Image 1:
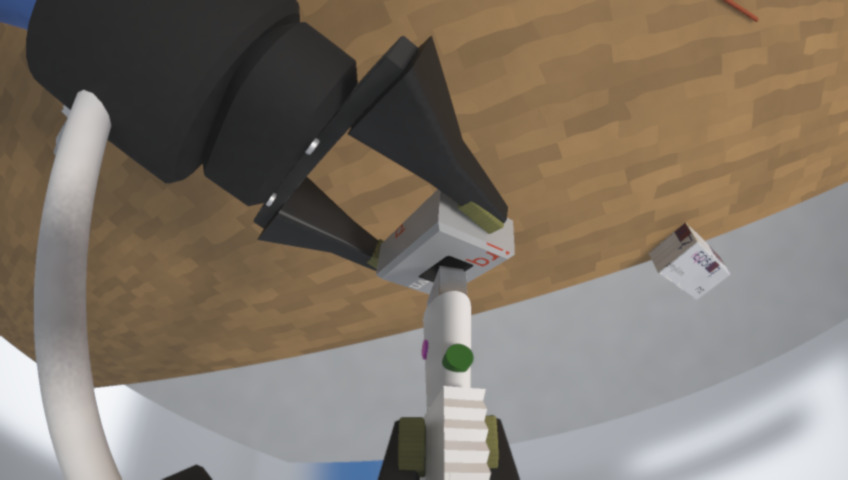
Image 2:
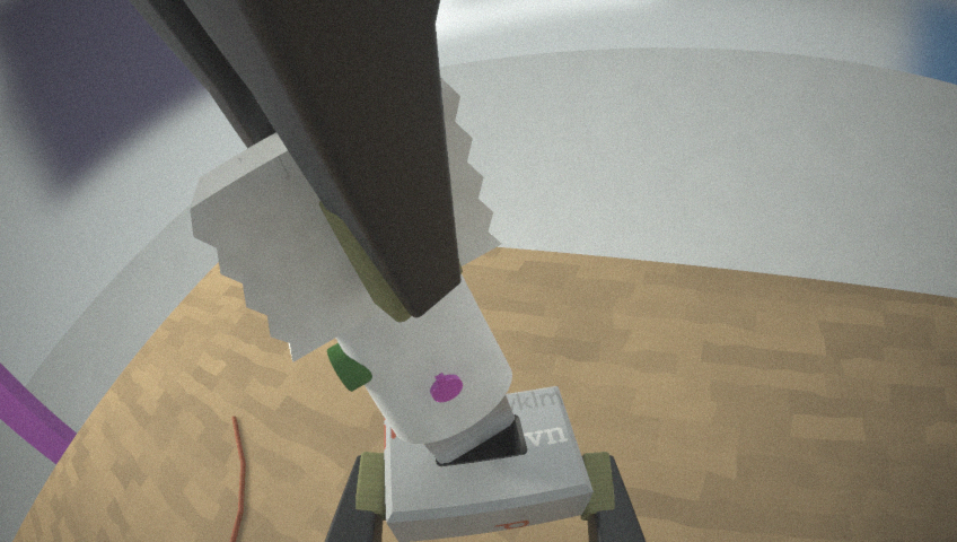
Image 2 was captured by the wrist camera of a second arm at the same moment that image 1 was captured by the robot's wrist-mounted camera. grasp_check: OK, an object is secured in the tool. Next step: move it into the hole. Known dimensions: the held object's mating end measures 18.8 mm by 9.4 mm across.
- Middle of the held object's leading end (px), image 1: (445, 282)
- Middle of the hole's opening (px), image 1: (445, 271)
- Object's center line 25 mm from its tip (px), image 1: (447, 343)
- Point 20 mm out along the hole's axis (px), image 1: (441, 322)
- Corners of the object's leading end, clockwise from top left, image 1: (440, 265), (462, 269), (450, 296), (429, 294)
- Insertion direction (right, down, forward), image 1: [0.07, -0.85, 0.53]
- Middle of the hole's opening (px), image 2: (479, 440)
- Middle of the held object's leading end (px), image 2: (471, 430)
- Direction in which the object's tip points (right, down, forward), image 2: [0.23, 0.71, 0.66]
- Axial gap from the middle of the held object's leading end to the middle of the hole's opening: 5.2 mm
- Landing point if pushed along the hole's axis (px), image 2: (472, 442)
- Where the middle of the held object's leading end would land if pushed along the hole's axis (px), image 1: (446, 269)
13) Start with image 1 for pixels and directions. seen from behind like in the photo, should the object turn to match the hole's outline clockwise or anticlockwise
clockwise
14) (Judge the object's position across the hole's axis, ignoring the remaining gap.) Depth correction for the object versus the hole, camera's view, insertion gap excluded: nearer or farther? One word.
farther
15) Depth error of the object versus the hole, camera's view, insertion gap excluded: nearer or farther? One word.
nearer
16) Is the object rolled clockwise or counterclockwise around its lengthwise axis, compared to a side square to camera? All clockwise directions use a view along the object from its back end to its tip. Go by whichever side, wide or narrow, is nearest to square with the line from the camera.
Clockwise
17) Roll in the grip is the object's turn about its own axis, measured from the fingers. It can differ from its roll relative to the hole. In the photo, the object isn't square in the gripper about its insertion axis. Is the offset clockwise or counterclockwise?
Clockwise
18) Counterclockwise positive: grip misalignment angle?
-15°
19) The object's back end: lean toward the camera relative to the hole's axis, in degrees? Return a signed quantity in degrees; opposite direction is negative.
13
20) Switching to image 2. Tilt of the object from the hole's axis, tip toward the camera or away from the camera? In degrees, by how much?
Away, 5 deg
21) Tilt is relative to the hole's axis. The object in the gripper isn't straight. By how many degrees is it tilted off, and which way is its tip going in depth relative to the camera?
5°, tip away from the camera
